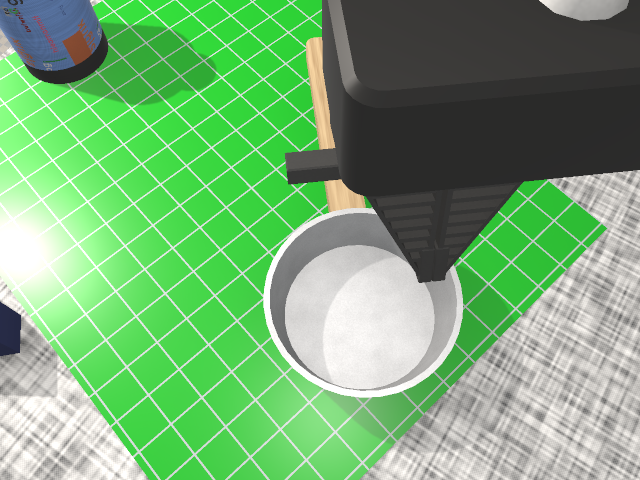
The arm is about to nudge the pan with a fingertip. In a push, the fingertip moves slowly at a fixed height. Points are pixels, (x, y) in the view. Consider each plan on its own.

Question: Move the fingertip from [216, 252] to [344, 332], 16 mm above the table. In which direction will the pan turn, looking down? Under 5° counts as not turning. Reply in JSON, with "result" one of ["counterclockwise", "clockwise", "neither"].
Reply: {"result": "counterclockwise"}

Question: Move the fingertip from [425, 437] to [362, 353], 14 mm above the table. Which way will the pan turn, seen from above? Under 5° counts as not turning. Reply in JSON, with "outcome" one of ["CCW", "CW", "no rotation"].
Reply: {"outcome": "CW"}

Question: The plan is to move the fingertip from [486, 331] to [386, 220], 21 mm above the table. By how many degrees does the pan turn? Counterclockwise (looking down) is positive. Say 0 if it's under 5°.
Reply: 45

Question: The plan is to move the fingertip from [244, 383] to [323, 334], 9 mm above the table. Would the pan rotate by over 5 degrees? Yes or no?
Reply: Yes
